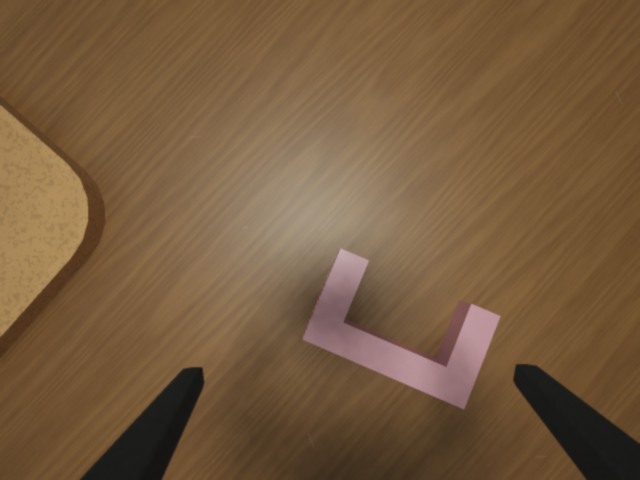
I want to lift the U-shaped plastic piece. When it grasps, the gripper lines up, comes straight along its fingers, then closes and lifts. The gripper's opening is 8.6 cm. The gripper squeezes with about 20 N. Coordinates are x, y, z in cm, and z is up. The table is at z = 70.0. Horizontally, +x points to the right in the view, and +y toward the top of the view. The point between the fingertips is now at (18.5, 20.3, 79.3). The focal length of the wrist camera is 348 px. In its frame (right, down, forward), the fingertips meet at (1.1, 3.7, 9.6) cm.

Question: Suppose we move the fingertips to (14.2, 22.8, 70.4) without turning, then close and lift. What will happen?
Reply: A finger hits the U-shaped plastic piece on the way in.

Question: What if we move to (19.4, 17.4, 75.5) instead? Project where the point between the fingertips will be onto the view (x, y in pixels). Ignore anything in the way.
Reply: (373, 417)

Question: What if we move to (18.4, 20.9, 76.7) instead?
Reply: (347, 330)

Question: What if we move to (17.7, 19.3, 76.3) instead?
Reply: (327, 373)

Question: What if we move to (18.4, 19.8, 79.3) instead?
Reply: (355, 389)
